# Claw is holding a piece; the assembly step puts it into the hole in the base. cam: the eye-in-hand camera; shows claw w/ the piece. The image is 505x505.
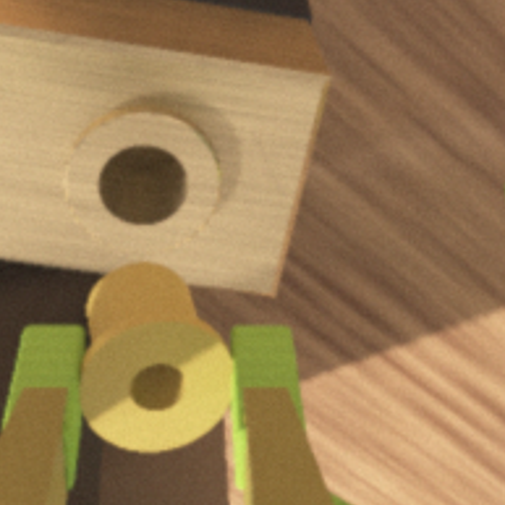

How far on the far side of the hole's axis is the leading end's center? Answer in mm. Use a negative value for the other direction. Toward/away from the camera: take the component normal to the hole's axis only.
0.4
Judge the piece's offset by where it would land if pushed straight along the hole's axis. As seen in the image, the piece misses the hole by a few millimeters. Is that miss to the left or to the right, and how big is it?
To the left, 0.7 mm
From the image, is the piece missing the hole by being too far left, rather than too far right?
Yes
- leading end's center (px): (139, 307)
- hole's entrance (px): (143, 185)
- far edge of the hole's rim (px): (143, 225)
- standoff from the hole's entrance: 32.5 mm
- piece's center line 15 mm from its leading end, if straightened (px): (140, 380)
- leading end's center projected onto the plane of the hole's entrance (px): (138, 188)
